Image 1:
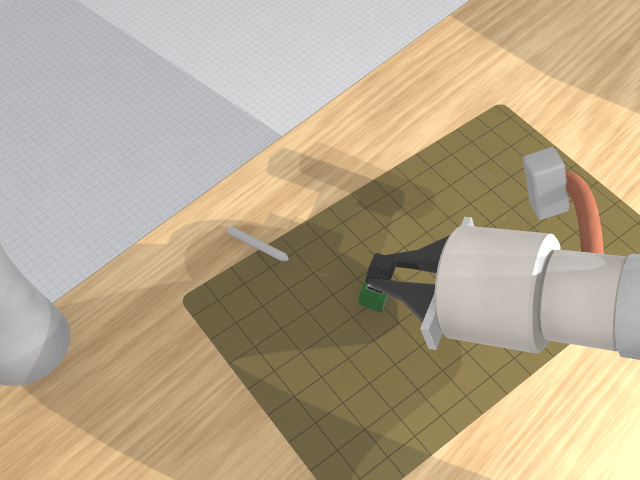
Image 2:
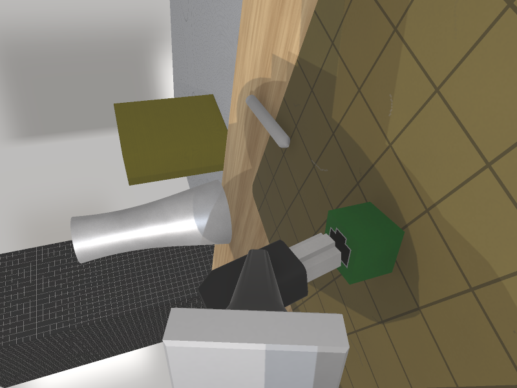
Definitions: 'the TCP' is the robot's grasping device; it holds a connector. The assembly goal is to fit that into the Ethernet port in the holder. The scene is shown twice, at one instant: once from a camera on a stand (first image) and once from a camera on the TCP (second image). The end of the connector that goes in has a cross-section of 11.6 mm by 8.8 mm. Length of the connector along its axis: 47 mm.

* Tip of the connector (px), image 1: (376, 285)
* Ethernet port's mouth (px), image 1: (376, 287)
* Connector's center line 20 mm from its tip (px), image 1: (379, 275)
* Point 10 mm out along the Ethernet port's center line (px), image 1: (377, 280)
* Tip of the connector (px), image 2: (331, 248)
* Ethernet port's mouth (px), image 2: (338, 247)
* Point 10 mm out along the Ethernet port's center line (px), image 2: (313, 253)
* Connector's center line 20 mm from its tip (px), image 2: (281, 272)
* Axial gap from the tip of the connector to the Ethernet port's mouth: 2.9 mm
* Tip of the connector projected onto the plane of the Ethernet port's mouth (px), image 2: (338, 246)
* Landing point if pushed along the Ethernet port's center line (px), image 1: (375, 287)
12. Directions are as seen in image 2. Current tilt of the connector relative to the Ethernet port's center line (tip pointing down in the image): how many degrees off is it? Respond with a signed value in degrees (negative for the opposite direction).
-11
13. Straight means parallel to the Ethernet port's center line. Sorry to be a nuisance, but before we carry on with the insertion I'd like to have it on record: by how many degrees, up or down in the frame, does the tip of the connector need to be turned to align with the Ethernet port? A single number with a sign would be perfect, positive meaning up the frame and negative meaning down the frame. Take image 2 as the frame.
-11°
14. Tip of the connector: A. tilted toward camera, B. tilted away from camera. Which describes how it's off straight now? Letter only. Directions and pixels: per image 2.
A
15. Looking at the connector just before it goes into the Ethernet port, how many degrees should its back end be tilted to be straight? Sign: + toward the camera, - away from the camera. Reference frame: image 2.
+3°
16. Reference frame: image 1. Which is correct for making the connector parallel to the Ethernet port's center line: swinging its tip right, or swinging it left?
Right
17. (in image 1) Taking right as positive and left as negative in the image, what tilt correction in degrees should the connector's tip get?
3°
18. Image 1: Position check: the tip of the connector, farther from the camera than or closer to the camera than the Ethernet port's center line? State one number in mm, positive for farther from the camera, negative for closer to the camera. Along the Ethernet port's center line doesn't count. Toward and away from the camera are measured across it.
0.0
